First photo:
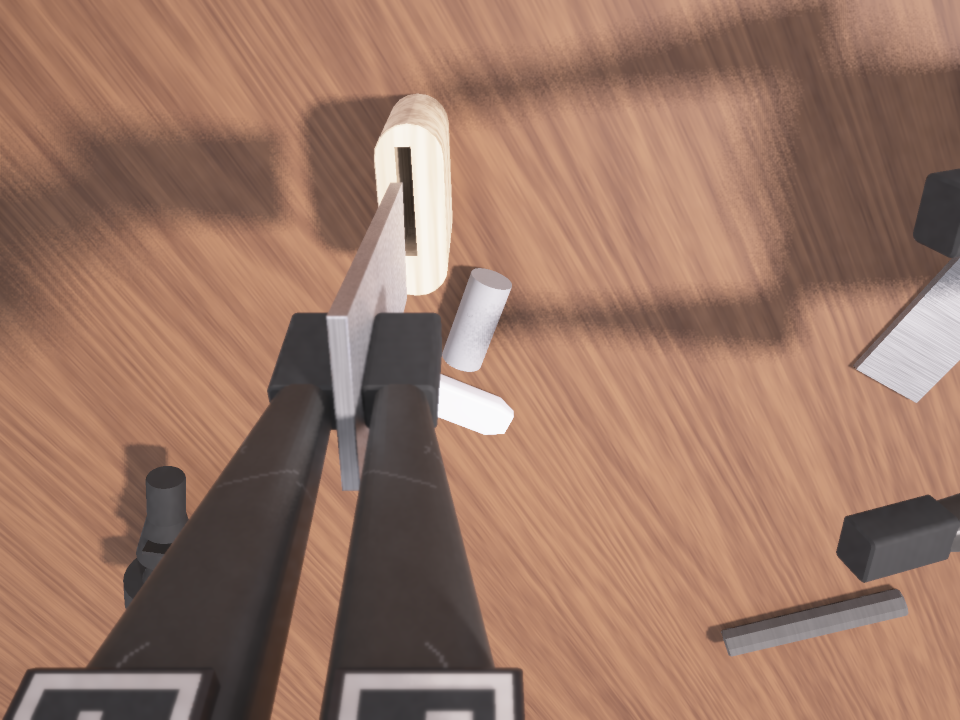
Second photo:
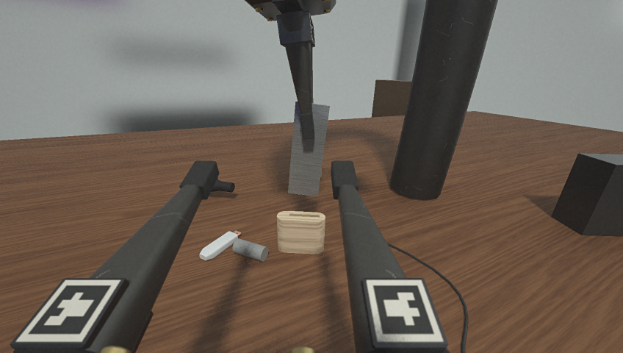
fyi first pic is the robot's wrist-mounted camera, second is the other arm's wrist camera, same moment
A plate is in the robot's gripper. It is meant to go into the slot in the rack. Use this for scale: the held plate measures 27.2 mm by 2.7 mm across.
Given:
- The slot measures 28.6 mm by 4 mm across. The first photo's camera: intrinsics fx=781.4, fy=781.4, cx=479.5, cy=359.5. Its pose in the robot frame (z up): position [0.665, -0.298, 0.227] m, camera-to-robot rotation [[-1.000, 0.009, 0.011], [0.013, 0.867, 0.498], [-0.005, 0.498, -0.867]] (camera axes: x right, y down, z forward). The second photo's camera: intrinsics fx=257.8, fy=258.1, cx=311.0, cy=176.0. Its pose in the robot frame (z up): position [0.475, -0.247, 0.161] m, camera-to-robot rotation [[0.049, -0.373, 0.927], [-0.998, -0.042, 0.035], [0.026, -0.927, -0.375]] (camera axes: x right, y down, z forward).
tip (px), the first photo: (399,241)
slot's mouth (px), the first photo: (406,203)
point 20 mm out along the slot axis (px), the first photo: (398,231)
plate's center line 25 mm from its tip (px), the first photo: (387,277)
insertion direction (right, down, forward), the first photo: [0.00, -0.50, 0.87]
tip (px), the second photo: (302,194)
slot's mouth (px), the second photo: (304,215)
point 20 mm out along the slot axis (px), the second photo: (304,196)
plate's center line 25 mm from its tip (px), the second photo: (305,168)
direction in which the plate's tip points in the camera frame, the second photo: [-0.11, 0.92, 0.38]
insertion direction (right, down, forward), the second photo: [-0.03, 0.93, 0.37]
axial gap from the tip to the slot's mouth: 21.9 mm
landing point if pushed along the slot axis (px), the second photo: (302,215)
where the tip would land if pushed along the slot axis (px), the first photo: (407,209)
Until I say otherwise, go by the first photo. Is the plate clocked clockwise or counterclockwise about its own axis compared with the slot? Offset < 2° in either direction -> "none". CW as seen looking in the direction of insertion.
none
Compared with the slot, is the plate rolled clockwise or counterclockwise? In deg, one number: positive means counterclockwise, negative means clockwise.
-1
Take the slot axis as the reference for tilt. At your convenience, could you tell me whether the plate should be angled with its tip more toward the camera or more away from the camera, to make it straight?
Toward
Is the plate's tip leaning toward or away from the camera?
It's leaning away from the camera.
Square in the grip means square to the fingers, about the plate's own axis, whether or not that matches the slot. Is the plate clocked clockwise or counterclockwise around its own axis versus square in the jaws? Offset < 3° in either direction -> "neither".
neither
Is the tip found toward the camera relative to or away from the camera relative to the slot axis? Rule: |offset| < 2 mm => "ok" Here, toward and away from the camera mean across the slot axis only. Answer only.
ok
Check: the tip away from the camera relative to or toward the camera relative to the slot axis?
away
